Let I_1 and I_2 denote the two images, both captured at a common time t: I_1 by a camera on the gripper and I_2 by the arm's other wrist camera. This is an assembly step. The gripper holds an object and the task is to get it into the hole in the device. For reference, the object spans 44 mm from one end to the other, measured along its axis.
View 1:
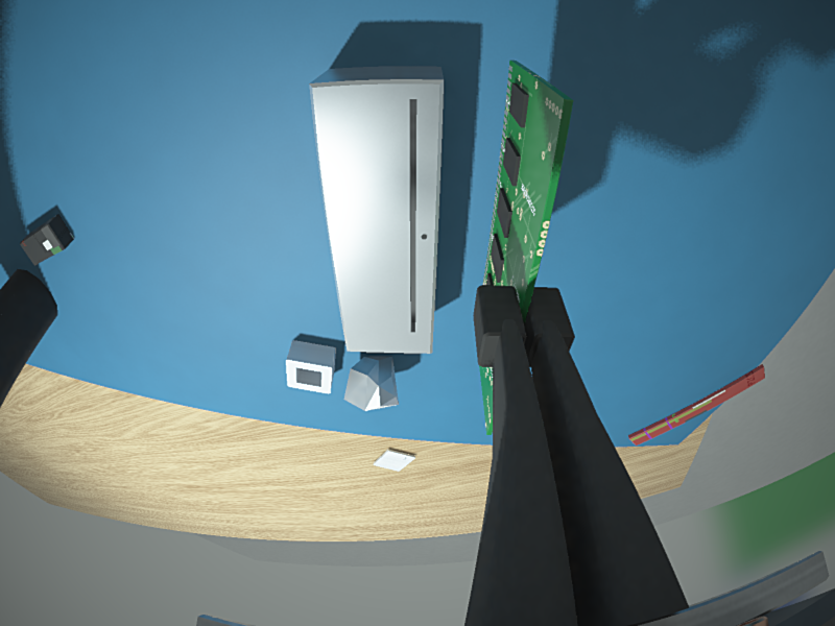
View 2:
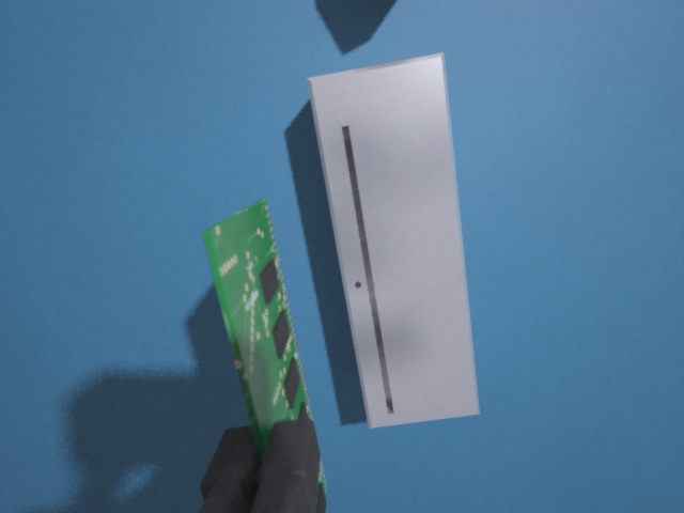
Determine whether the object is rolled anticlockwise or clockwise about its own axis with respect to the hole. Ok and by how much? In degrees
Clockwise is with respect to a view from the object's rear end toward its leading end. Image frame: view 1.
0°
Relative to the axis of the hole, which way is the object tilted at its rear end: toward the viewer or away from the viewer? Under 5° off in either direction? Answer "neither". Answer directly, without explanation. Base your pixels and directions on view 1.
neither
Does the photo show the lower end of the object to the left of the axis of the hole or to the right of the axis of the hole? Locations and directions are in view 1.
Right
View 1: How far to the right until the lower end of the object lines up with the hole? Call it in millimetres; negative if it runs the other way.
-27
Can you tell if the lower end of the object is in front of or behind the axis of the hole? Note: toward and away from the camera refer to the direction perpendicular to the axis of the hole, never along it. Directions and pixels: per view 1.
In front
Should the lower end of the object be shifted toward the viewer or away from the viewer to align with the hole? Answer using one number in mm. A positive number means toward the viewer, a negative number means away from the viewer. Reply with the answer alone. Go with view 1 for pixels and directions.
-12
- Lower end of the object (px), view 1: (494, 220)
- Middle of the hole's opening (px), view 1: (413, 236)
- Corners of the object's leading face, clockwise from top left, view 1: (508, 68), (514, 69), (480, 327), (475, 327)
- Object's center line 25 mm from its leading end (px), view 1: (507, 270)
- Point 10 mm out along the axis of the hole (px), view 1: (412, 252)
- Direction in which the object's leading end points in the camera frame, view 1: [0.01, -0.69, 0.73]
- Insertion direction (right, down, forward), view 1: [0.02, -0.69, 0.72]
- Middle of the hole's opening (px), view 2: (370, 282)
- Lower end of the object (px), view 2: (297, 357)
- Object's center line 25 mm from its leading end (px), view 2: (283, 409)
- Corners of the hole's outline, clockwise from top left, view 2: (342, 133), (349, 132), (393, 408), (387, 409)
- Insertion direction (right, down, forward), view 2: [0.02, -0.25, 0.97]
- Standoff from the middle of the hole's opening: 14 mm
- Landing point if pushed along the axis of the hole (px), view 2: (302, 337)
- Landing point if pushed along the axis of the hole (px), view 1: (488, 199)
